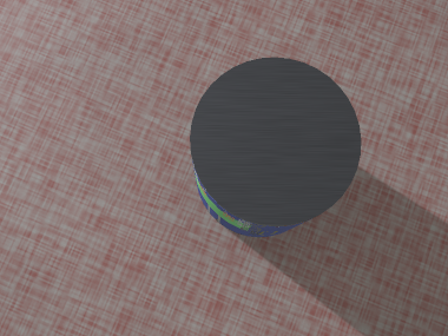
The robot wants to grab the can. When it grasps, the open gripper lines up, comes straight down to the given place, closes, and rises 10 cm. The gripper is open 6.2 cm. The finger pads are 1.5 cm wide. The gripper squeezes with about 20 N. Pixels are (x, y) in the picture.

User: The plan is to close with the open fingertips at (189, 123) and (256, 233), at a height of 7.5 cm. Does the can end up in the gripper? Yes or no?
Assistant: No
